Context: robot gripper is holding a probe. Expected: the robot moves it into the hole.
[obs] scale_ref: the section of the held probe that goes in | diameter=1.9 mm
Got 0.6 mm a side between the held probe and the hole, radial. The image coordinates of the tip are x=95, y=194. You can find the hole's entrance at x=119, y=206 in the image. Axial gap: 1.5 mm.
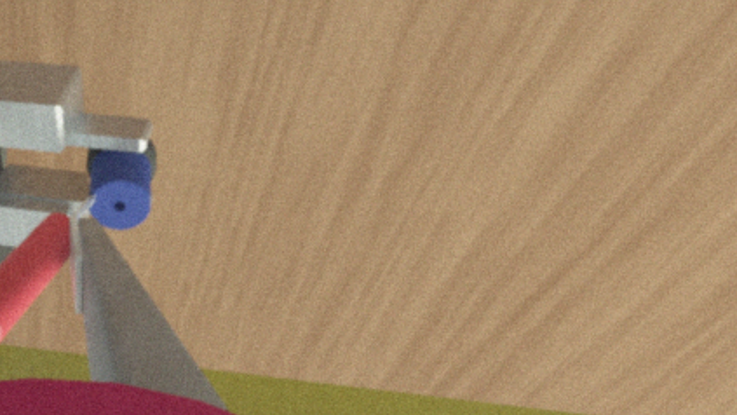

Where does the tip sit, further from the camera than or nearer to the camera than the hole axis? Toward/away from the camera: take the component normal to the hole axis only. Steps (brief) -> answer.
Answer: Tip at x=95, y=194, hole at x=119, y=206
Gap along the axis ≈ 1.5 mm
Pushed straight in, it lands at x=95, y=191
Its miss has a component of 13.8 px nearer to the camera
Scale that way ≈ 3.24 px/mm
Offset = 13.8 / 3.24 = 4.3 mm
Final answer: Nearer
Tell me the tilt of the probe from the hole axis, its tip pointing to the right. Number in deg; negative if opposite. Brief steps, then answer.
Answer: Tip at x=95, y=194
50 mm back along its center line: x=11, y=288
If it were straight, that would be at x=82, y=341
The difference has a component of 73.4 px to the left
At about 4.97 px/mm, that's 73.4 / 4.97 = 14.8 mm
Its back end leans asin(14.8 / 50) = 17° that way, so its tip points to the right
Final answer: 17
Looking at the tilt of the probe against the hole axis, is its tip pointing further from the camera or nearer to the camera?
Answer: Further
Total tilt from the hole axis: 21°
